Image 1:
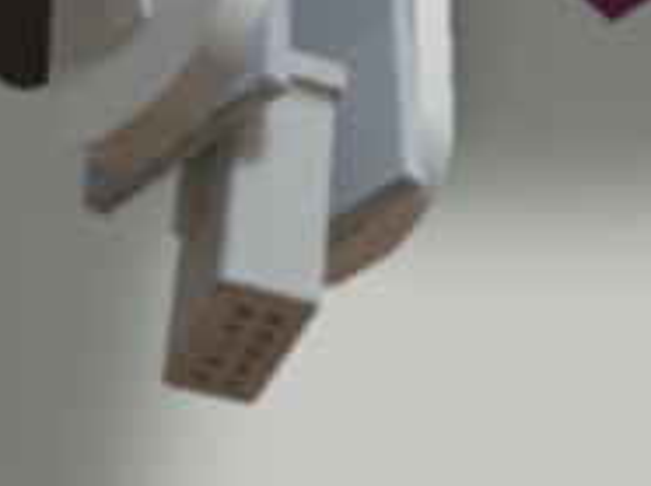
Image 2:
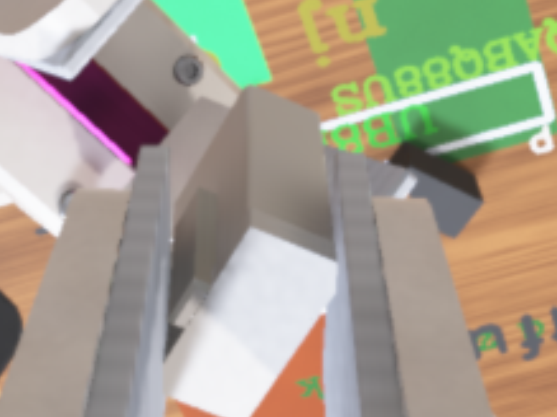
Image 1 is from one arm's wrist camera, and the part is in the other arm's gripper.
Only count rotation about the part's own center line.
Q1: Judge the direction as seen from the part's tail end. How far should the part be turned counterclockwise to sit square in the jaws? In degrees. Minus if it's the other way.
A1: 26

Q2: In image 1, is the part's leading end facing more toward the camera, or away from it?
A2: toward

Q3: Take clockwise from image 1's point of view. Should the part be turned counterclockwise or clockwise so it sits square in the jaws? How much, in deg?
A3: clockwise, 26 degrees
